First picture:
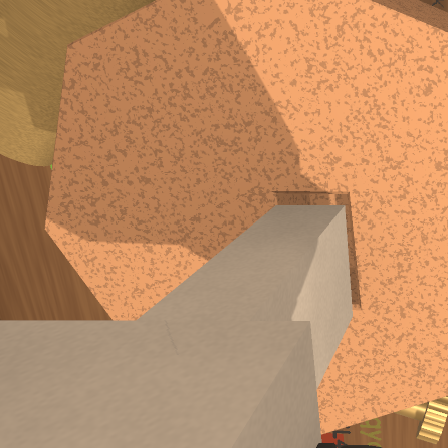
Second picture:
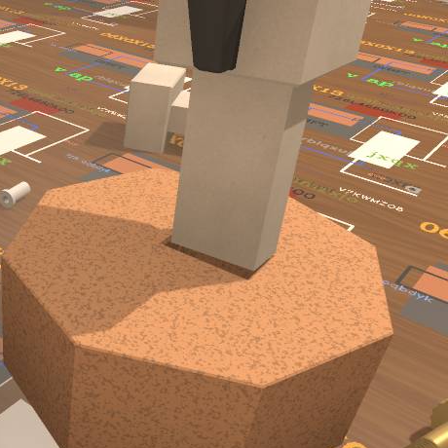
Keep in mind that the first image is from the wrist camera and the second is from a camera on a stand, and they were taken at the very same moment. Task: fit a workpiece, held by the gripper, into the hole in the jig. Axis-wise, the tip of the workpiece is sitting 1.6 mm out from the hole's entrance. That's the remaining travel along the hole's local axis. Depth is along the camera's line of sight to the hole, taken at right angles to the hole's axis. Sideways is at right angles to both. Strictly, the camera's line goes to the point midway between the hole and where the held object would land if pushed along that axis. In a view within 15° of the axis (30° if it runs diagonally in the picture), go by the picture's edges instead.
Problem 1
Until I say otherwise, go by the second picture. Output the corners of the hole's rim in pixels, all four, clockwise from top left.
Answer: (163, 243), (189, 224), (270, 255), (247, 278)
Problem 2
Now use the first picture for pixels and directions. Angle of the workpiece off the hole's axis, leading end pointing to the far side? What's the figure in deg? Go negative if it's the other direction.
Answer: +5
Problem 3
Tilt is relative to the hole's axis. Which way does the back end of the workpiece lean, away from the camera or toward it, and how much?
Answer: Toward the camera, 5 degrees.
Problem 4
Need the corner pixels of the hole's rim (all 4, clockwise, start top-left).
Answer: (274, 195), (345, 195), (357, 306), (290, 305)
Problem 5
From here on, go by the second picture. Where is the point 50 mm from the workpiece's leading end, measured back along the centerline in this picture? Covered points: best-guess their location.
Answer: (250, 91)
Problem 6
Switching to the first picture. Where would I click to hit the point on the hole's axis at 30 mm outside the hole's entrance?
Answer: (257, 329)
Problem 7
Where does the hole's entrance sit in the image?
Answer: (317, 252)
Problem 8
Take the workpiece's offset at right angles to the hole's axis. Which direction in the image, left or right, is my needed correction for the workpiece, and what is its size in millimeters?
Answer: Left, 1.1 mm
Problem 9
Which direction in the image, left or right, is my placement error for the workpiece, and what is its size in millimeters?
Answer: Right, 1.1 mm
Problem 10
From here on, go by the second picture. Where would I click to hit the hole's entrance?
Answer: (216, 249)
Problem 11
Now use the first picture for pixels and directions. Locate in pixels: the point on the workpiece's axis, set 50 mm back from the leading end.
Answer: (203, 410)
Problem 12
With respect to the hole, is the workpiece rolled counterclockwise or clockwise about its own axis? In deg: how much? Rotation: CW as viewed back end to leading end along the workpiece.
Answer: Clockwise, 1°
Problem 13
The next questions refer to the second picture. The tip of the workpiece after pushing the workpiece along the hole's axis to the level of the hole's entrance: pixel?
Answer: (221, 251)
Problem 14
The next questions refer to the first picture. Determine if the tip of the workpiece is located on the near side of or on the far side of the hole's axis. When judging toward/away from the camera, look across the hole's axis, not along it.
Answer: Far side
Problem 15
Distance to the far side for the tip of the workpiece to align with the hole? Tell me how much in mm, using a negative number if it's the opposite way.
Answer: -1.4
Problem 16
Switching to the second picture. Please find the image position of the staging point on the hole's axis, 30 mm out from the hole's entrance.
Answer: (235, 165)
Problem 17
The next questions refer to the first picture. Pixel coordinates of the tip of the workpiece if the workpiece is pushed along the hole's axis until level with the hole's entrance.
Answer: (318, 259)
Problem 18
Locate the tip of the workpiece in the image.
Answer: (315, 262)
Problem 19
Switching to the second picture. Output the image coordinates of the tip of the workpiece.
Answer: (222, 247)
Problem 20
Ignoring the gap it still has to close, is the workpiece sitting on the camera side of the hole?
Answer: Yes
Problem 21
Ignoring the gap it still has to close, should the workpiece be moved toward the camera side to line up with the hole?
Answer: No
